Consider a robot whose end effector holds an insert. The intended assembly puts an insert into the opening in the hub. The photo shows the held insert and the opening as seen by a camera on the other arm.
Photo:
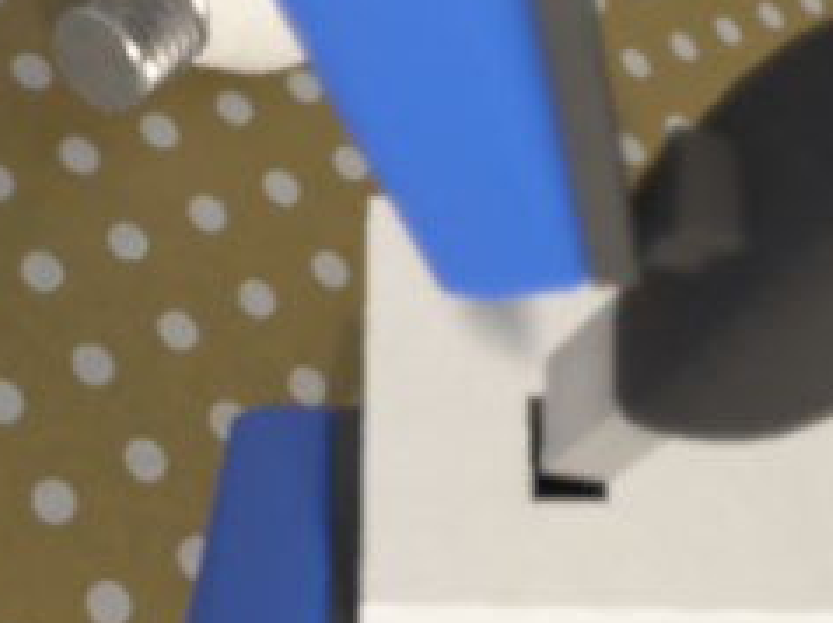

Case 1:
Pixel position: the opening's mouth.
(567, 447)

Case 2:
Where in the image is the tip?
(576, 420)

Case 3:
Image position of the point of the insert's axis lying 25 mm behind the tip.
(798, 236)

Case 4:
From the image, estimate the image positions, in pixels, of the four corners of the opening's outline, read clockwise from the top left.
(528, 395), (599, 396), (607, 500), (533, 499)

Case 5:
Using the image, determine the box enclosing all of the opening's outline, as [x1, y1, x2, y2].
[528, 395, 607, 500]

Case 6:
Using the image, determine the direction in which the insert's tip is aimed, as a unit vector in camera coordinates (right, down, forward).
[-0.27, 0.44, 0.86]

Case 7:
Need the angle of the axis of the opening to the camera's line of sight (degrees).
29°

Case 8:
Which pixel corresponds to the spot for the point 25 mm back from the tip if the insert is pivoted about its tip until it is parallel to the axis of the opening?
(635, 137)

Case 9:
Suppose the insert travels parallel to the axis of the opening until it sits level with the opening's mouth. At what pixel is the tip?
(565, 471)

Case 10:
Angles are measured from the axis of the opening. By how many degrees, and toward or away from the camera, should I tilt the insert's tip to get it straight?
6 degrees, toward the camera.

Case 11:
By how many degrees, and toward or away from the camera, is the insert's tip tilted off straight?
6 degrees, away from the camera.

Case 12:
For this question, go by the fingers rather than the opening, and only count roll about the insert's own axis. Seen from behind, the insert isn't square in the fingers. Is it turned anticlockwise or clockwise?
clockwise

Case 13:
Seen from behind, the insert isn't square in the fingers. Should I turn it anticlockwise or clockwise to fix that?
anticlockwise

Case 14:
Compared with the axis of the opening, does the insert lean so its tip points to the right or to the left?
Left

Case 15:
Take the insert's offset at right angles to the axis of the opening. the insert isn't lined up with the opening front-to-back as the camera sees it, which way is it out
forward, toward the camera

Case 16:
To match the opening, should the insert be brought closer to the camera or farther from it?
Farther
